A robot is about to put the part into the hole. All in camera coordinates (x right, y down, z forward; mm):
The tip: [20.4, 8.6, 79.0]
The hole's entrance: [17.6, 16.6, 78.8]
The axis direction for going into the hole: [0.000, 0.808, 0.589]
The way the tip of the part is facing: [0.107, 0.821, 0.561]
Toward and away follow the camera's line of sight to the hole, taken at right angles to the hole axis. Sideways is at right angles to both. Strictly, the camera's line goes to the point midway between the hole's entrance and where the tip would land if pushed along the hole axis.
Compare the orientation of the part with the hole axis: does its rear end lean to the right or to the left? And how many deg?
Left, 6°
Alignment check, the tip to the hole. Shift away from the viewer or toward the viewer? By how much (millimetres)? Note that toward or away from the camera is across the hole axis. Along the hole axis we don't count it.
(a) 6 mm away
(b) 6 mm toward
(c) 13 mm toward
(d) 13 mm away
b
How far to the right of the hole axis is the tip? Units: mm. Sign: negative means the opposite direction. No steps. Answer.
1
